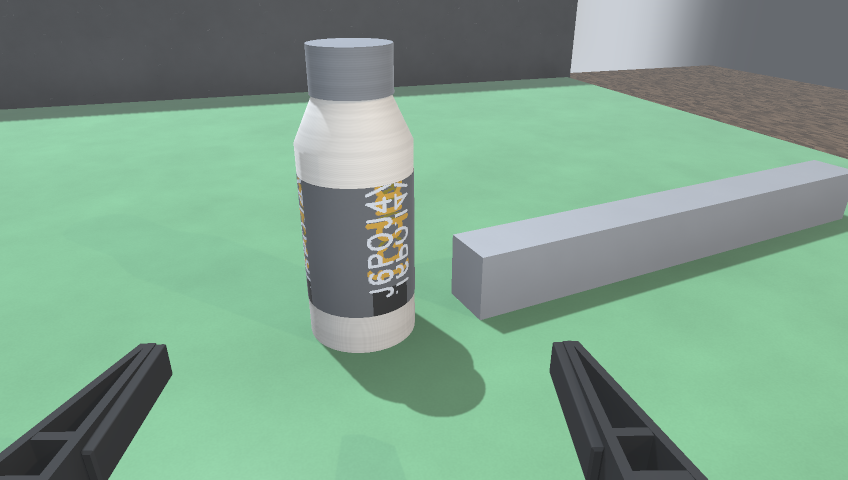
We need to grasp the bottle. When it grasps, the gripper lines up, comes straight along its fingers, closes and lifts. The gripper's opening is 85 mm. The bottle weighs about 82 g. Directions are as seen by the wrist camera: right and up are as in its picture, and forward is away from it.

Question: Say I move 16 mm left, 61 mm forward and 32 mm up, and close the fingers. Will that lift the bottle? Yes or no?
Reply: No
